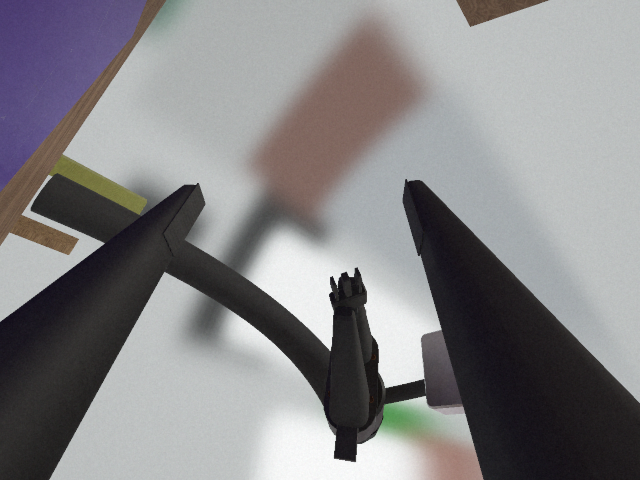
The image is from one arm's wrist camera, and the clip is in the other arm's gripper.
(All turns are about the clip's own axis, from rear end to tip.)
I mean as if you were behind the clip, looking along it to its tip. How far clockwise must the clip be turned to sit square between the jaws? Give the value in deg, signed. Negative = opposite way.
-26

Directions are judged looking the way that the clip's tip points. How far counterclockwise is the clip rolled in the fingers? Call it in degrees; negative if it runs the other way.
-26

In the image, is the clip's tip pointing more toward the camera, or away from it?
Toward

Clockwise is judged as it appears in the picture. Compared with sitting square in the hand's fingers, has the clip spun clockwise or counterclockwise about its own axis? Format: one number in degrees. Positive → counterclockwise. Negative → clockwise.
+26

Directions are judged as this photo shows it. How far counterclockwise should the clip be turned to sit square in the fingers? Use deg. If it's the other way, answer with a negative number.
-26
